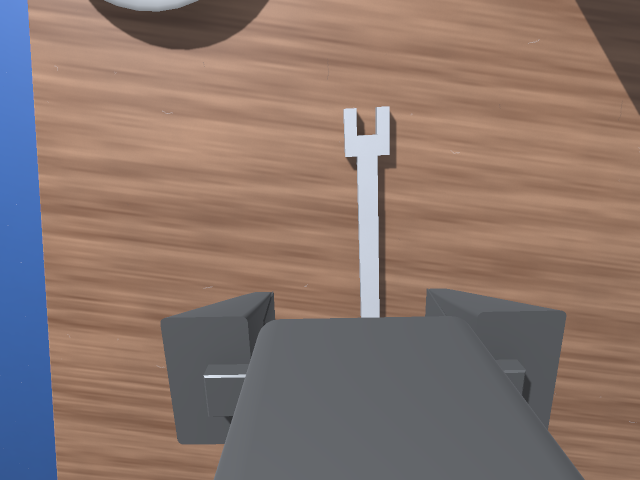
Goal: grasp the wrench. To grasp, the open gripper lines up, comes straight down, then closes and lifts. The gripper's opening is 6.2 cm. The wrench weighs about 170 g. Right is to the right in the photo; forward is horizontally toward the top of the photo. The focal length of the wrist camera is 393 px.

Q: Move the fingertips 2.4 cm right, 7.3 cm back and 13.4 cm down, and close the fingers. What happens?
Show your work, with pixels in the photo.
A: Open fingertips: [327, 317] and [406, 316]
Their height above the table: 0.5 cm
Way in: clear.
The fingers overlap it by 0.3 cm from their tips.
Width at the pads: 1.3 cm
Once gripped, the pads press on it head-on.
Weight: about 170 g
Center of mass: [368, 216], 8.1 cm horizontally from the middle of where it's gripped
The pads can hold that.
Answer: It's held firmly, and lifts cleanly.

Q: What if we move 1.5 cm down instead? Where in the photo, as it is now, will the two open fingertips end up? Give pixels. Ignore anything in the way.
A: [278, 293] and [417, 290]

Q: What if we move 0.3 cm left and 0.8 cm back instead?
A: [267, 325] and [416, 322]
